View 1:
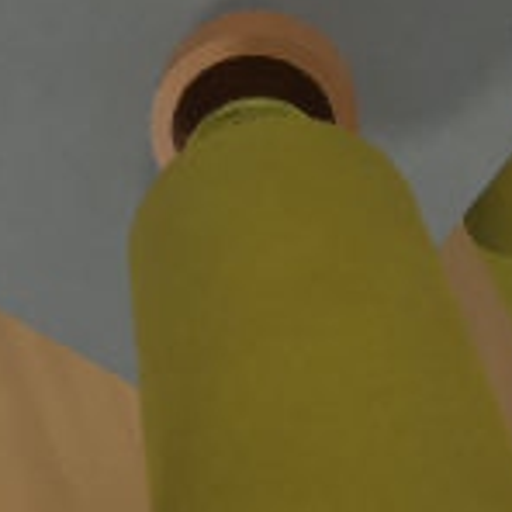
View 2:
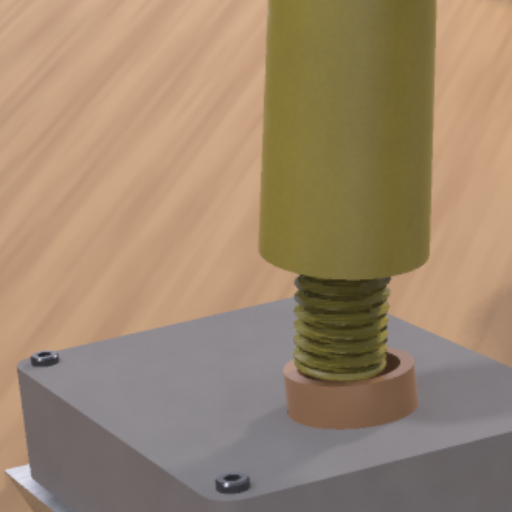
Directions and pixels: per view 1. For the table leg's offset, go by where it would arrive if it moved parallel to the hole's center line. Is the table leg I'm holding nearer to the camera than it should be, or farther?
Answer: It's farther than it should be.

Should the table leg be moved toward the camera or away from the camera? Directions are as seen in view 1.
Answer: toward the camera

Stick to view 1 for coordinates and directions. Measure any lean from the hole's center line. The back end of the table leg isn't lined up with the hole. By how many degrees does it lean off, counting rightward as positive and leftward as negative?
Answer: +7.9°

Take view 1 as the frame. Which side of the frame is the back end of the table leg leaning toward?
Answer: Right
